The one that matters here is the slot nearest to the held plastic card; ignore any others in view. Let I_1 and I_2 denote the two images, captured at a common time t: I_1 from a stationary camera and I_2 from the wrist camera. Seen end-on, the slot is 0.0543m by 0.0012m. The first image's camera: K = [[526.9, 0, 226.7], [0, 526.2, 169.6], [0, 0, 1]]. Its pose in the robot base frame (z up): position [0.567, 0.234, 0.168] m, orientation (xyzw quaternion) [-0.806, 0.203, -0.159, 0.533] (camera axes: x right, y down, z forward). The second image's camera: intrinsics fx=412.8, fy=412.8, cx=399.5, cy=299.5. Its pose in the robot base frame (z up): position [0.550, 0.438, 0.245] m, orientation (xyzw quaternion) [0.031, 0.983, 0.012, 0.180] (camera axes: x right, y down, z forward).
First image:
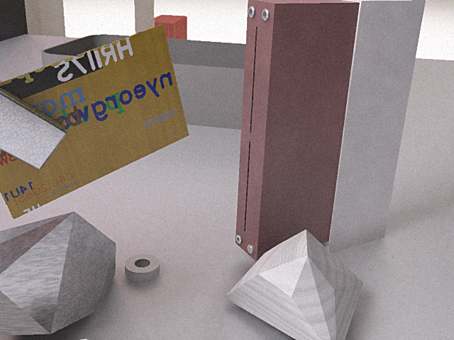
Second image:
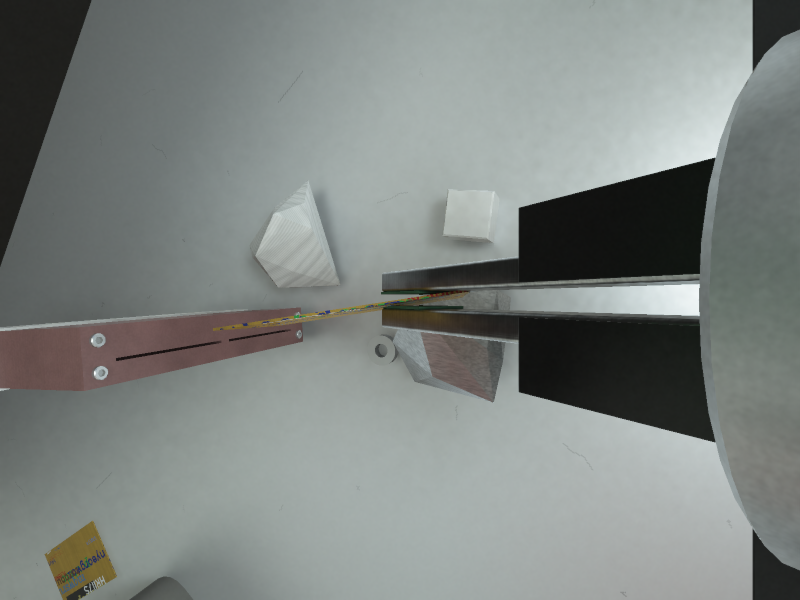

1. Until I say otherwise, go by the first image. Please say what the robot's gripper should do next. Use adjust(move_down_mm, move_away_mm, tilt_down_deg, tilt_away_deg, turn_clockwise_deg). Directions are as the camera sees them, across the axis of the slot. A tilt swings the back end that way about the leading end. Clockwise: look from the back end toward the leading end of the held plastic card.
adjust(2.7, 10.1, -16, 1, -2)
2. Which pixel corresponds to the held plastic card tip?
(176, 82)
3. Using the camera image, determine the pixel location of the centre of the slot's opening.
(253, 81)
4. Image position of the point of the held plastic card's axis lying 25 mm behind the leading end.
(127, 103)
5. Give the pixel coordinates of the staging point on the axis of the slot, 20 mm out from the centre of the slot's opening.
(219, 84)
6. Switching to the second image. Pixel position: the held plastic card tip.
(250, 326)
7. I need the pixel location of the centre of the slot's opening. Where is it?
(176, 349)
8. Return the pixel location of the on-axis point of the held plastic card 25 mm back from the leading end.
(310, 317)
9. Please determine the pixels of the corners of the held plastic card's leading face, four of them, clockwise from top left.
(214, 328), (275, 324), (276, 326), (215, 330)
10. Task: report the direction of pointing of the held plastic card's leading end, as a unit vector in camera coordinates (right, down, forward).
[-0.98, 0.15, 0.10]
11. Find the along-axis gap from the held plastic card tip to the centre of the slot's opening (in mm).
47
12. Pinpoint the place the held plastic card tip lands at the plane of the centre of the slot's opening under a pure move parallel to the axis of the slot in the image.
(164, 330)
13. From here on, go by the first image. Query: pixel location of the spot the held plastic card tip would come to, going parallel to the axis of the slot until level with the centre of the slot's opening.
(264, 75)
